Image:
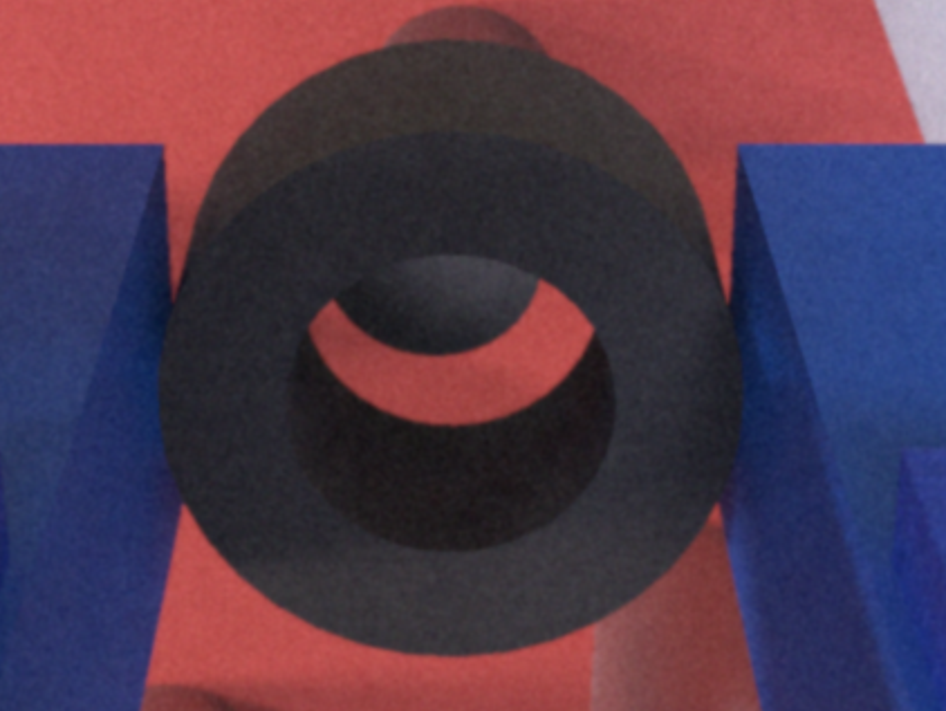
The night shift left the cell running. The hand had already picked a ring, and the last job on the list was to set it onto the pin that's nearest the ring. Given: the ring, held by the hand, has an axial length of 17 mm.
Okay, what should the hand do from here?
Swing the ring's back end 4 degrees to the left and 2 degrees away from the viewer, pivoting on its leading end. Shift the ring 2 mm to the left. Then push it straight on.

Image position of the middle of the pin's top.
(430, 257)

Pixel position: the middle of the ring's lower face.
(451, 291)

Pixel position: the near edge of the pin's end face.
(450, 155)

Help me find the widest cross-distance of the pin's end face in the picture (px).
223

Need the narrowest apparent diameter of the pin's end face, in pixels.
201

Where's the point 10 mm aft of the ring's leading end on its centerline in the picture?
(450, 359)

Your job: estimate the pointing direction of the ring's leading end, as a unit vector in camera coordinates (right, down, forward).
[0.00, -0.43, 0.90]

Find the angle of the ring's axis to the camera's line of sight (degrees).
24

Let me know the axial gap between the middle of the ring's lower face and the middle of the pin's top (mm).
3

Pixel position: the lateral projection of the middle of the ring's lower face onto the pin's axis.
(427, 273)

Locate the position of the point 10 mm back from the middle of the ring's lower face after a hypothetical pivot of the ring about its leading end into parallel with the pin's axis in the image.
(437, 363)

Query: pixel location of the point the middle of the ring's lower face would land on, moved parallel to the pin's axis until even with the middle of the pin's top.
(454, 274)
